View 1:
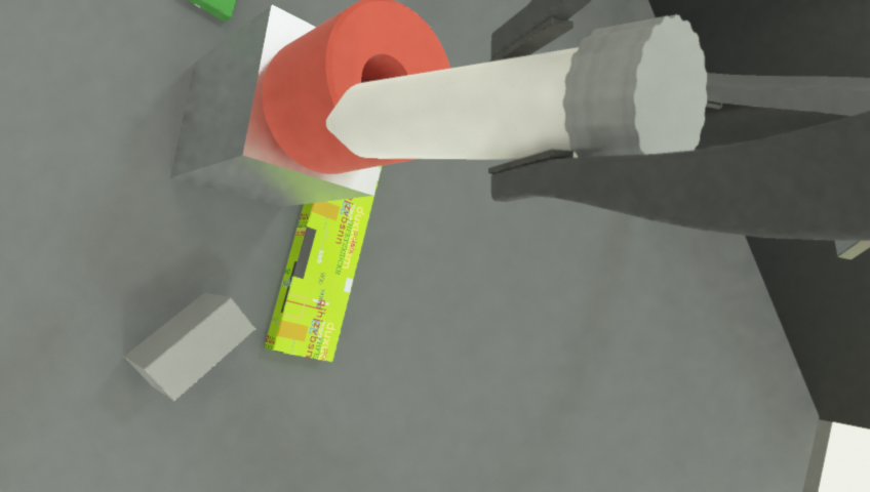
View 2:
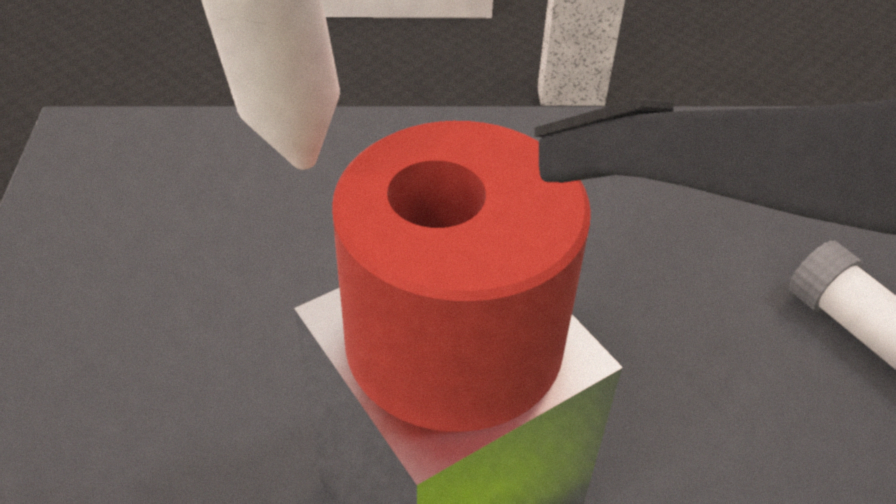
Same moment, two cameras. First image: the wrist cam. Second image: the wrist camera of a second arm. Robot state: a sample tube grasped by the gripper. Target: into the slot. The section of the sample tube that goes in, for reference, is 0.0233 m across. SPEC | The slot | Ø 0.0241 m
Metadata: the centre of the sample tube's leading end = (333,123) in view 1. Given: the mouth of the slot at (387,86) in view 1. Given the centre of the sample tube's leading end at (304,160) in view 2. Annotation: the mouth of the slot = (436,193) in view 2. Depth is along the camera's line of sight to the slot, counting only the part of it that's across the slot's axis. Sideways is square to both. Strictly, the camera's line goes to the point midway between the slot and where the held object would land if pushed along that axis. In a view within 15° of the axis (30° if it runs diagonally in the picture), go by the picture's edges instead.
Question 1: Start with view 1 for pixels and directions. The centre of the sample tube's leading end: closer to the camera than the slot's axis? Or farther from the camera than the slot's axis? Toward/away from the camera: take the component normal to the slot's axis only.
Closer

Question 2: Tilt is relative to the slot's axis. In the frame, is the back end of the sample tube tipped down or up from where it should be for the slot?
down

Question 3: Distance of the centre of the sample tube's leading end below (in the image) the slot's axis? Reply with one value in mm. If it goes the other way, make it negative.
6.2

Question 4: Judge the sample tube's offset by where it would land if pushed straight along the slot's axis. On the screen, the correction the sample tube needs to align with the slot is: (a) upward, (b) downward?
(a) upward
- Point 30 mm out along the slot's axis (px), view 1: (439,66)
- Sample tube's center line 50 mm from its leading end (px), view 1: (428,116)
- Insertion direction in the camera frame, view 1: [-0.66, 0.00, 0.75]
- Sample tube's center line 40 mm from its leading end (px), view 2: (270,27)
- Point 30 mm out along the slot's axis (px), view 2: (439,92)
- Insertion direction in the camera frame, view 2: [-0.03, 0.69, 0.73]
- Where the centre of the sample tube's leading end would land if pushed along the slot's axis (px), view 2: (306,174)
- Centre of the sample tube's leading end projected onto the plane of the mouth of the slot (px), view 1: (326,125)
